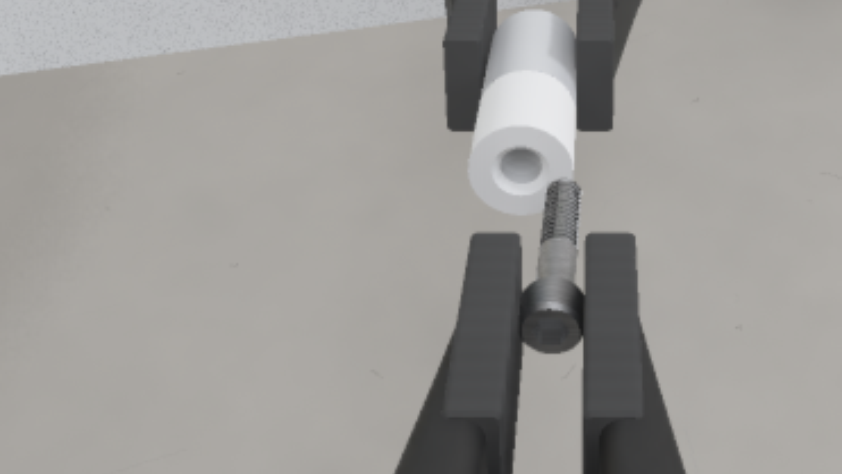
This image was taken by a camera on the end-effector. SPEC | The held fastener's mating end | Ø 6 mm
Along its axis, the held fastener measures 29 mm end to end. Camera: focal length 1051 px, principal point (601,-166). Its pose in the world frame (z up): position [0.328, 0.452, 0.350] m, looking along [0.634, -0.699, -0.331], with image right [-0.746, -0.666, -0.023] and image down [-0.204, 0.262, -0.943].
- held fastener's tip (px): (564,192)
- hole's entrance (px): (520,171)
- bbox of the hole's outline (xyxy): [499, 153, 541, 188]
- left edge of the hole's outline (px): (499,169)
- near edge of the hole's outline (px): (522,153)
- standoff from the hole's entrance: 7.6 mm
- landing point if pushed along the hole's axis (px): (565,163)
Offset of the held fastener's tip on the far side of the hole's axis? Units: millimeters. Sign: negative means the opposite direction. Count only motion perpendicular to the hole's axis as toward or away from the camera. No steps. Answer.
-2.1
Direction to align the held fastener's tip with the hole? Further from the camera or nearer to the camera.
further
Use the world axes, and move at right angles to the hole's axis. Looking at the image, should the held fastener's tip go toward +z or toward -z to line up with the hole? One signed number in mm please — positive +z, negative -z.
-1.3
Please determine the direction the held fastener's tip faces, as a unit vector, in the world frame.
[0.64, -0.77, 0.01]
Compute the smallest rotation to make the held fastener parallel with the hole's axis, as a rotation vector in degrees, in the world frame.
[1, 1, 2]
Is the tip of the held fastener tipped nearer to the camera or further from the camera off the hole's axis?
nearer
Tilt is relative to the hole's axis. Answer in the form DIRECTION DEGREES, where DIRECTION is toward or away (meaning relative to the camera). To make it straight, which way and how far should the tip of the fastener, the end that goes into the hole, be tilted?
away 2.0
